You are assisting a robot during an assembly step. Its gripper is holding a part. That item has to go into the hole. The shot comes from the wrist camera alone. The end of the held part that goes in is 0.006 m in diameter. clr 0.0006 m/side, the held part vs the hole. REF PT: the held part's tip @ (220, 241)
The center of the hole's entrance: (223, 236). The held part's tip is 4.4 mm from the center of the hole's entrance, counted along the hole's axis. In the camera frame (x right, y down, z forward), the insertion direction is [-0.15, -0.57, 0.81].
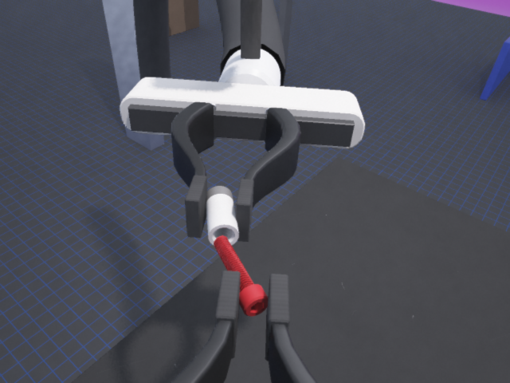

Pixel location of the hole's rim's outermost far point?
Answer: (224, 242)
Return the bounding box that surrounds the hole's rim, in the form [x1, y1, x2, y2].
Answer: [214, 229, 232, 242]
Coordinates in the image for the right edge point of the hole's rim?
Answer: (232, 235)
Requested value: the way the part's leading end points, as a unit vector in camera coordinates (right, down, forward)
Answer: [-0.42, -0.55, 0.72]
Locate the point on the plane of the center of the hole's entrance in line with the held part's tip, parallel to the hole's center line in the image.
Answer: (219, 234)
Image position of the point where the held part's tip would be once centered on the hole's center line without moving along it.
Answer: (224, 243)
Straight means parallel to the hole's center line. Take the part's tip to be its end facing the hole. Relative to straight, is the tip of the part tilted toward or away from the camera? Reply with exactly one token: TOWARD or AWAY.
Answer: TOWARD
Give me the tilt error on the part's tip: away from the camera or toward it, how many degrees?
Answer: Toward the camera, 2°
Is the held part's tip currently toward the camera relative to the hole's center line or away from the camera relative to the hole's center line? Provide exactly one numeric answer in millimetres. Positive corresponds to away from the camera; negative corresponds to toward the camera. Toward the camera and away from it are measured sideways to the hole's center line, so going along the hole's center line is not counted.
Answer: -1.4
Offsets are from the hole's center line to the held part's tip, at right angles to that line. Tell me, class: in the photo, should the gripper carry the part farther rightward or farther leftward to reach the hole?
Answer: It should carry it farther rightward.
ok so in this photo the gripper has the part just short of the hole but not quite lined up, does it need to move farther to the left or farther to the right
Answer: farther to the right
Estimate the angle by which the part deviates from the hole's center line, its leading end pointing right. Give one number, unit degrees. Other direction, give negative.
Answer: -17
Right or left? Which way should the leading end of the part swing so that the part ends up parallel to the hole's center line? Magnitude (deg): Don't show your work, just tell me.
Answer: right, 17 deg
